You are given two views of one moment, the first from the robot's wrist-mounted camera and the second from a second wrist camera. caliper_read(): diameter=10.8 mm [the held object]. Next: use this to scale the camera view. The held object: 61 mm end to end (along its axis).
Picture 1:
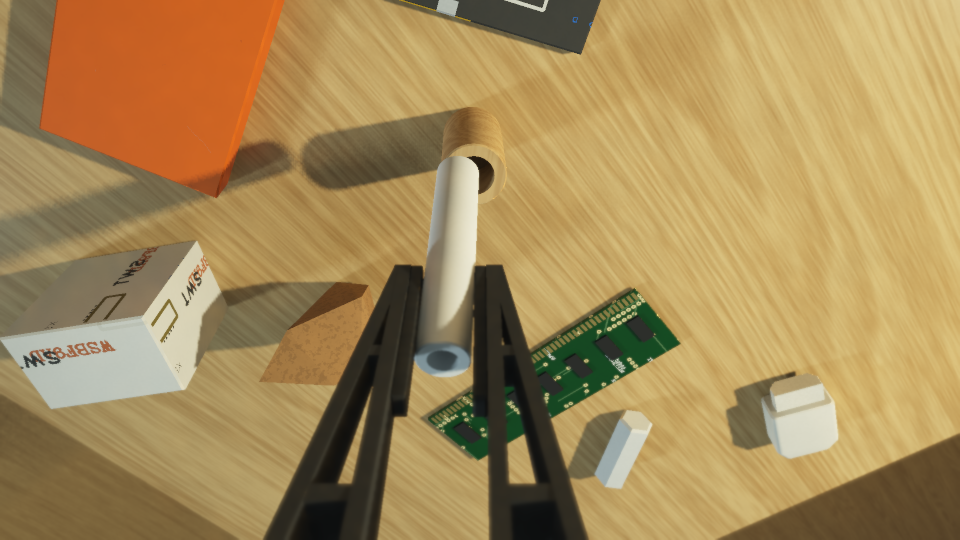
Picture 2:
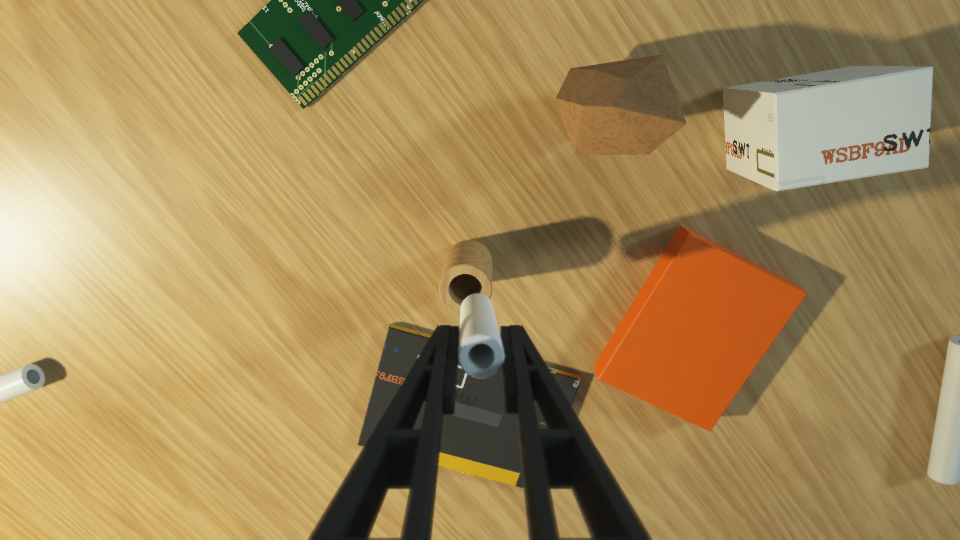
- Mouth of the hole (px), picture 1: (473, 175)
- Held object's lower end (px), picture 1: (457, 173)
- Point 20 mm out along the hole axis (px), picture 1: (474, 209)
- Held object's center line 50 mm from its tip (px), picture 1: (446, 317)
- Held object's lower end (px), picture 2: (477, 309)
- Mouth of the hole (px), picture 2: (465, 289)
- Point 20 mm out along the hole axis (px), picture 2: (462, 311)
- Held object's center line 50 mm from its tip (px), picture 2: (480, 345)
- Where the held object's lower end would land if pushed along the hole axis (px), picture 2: (477, 301)
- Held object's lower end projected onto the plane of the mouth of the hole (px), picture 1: (458, 162)
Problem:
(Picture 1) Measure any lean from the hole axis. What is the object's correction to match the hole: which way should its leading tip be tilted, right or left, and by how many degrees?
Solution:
Left, 2 degrees
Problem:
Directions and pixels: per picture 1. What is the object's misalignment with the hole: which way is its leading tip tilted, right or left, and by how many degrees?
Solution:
Right, 2 degrees
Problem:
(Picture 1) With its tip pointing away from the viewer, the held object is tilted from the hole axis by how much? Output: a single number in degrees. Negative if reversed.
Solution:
-11
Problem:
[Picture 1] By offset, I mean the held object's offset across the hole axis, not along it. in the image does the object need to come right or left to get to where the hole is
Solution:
right
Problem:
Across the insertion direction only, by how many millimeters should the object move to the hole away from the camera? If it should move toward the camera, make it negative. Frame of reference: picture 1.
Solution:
+4.0 mm
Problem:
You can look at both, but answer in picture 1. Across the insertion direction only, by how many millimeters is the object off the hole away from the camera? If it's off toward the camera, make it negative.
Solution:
-4.0 mm
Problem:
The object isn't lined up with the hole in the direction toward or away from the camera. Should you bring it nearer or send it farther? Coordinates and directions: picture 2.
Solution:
Nearer
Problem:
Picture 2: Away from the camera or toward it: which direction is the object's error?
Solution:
Away from the camera.
